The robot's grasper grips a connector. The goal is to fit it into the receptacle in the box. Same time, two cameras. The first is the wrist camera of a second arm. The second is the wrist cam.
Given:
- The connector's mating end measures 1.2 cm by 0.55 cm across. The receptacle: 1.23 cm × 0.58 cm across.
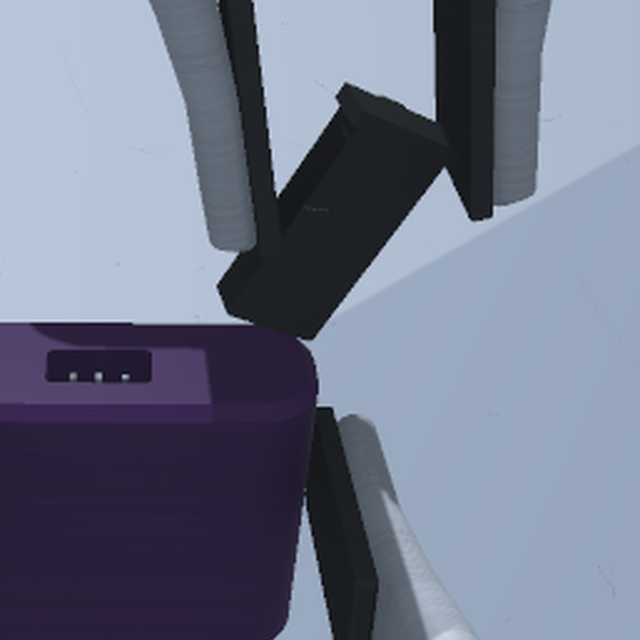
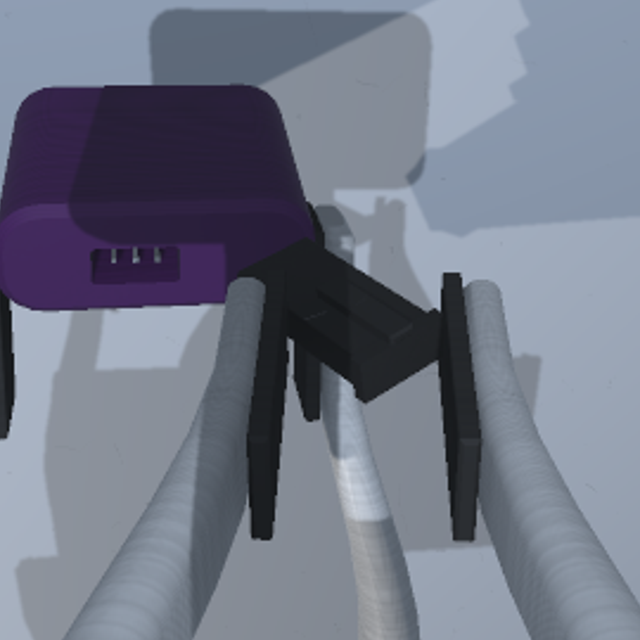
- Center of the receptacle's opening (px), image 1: [99, 366]
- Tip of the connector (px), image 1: [263, 314]
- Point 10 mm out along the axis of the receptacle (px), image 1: [98, 297]
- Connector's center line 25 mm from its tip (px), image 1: [389, 141]
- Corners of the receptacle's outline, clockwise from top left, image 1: [47, 349], [151, 350], [152, 382], [44, 382]
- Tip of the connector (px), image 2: [274, 269]
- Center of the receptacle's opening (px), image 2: [135, 265]
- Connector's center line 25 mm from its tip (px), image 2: [390, 348]
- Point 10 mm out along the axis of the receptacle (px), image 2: [136, 305]
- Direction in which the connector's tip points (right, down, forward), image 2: [-0.62, -0.32, 0.72]
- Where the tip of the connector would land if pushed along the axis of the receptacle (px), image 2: [269, 247]
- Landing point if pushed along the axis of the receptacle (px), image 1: [259, 354]
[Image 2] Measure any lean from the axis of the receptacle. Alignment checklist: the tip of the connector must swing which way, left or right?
right
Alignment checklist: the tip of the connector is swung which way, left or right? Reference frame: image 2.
left
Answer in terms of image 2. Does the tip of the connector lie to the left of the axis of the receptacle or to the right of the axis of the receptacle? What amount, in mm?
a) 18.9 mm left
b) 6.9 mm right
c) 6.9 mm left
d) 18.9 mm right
d
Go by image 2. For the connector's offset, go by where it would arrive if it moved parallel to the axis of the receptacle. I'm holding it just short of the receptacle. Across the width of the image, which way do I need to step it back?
To the left.
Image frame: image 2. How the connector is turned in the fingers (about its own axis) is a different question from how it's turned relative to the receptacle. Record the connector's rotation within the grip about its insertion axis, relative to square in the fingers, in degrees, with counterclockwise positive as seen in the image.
+9°
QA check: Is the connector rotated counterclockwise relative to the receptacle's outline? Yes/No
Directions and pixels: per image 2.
Yes
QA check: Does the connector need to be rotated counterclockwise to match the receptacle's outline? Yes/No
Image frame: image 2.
No
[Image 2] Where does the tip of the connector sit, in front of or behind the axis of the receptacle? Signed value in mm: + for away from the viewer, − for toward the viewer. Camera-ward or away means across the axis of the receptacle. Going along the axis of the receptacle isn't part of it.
-0.2
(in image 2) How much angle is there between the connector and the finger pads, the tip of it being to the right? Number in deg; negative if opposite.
-38
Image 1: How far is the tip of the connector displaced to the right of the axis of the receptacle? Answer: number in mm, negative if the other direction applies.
18.6
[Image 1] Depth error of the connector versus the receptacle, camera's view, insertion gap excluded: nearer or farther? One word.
farther
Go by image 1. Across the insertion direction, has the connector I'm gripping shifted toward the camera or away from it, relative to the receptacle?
It has shifted away from the camera.
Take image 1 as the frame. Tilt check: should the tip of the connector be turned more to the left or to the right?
right
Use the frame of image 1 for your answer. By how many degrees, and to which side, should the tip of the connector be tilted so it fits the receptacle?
28° to the right
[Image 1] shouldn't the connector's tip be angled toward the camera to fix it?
no
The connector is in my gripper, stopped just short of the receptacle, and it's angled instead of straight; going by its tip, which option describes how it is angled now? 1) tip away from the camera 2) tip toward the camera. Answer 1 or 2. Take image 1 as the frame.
2
